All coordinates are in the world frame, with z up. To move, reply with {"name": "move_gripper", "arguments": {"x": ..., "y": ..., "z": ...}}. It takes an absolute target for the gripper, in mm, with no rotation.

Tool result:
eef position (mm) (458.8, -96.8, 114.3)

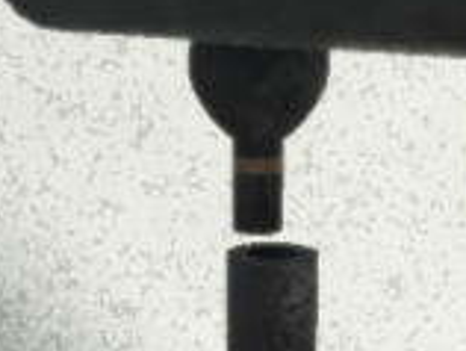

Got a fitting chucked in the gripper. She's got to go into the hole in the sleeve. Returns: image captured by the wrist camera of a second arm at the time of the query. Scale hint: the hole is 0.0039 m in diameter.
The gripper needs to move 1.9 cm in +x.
{"name": "move_gripper", "arguments": {"x": 477.8, "y": -96.8, "z": 114.3}}
